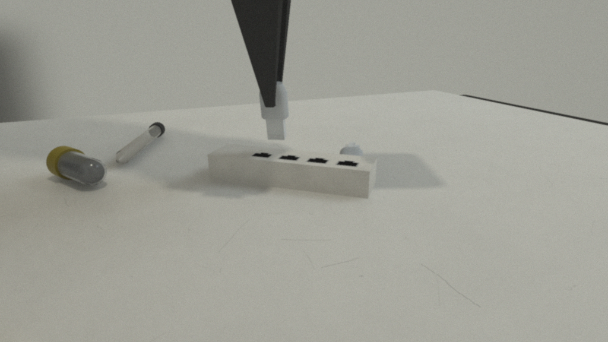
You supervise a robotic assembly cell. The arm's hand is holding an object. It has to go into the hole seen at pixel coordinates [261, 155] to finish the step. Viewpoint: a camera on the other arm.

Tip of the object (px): [277, 138]
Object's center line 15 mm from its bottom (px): [275, 117]
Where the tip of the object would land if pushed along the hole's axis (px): [277, 152]

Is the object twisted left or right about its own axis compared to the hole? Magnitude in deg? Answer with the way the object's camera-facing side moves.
Can't tell exactly from this view: somewhere between 13 degrees left and 15 degrees right. A closer look or another angle would help.

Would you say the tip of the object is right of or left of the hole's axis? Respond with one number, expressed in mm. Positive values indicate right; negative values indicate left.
10.8

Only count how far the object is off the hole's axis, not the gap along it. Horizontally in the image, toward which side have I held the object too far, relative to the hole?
The right.

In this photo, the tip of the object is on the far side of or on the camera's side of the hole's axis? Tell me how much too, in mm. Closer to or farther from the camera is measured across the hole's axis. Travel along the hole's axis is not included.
Hard to tell from this view: somewhere between 1.0 mm to the far side and 11.0 mm to the far side. A closer look or another angle would help.

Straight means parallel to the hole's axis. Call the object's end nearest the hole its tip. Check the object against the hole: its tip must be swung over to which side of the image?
Left

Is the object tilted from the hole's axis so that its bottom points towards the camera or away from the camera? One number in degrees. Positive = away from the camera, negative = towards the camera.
7

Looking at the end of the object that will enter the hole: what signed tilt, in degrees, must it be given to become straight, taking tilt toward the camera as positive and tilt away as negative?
7°
